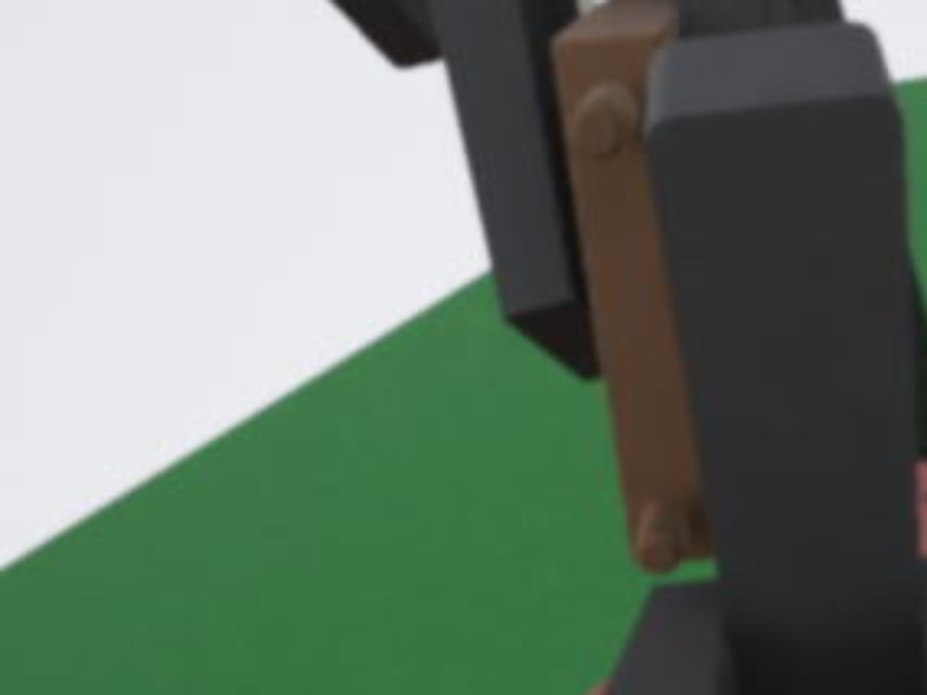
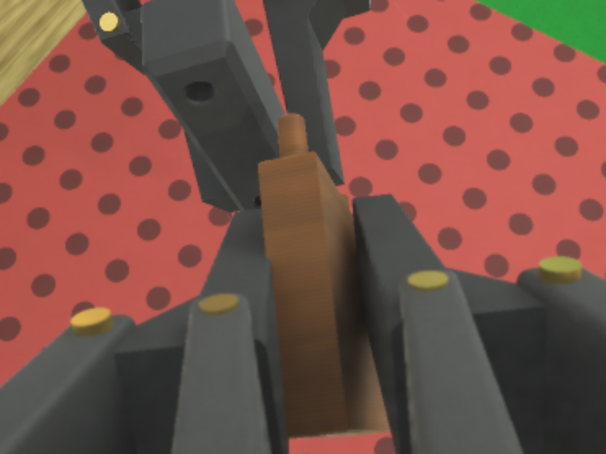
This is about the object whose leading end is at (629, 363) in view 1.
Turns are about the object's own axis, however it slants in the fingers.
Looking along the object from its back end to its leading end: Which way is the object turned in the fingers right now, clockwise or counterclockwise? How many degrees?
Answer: counterclockwise, 11.4 degrees

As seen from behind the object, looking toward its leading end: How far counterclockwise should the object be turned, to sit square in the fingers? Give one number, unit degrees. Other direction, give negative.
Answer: -11.4

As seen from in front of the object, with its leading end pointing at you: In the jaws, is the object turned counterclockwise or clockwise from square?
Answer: clockwise

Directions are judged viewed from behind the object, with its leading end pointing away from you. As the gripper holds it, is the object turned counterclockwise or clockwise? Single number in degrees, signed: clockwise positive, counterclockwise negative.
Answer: -11.4
